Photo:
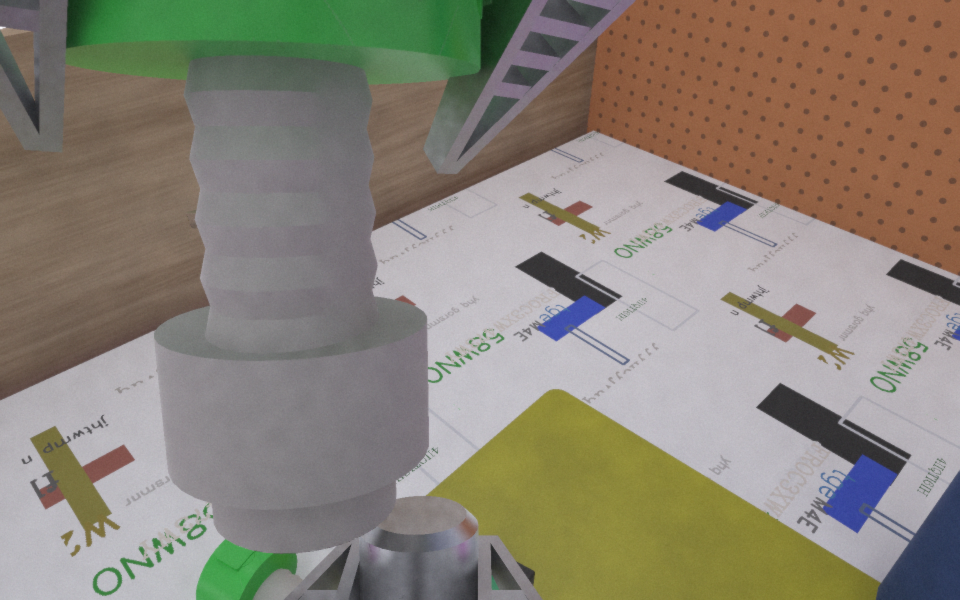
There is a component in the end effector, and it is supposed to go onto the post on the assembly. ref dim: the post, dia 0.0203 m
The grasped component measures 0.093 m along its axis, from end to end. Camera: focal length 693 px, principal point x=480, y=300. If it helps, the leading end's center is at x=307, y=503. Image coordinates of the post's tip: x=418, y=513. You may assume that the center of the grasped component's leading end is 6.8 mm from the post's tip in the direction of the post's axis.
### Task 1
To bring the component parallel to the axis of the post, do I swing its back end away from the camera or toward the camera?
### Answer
Away
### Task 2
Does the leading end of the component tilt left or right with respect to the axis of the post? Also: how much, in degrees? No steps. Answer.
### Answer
Right, 1°
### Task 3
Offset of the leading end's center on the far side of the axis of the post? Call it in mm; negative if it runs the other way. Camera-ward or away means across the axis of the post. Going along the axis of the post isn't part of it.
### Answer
-9.6
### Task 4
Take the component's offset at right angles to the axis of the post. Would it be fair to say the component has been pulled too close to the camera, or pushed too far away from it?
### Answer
pulled
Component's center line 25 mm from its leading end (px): x=298, y=345
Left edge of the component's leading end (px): x=215, y=511
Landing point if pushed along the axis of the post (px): x=308, y=547
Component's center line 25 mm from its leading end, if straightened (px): x=303, y=340
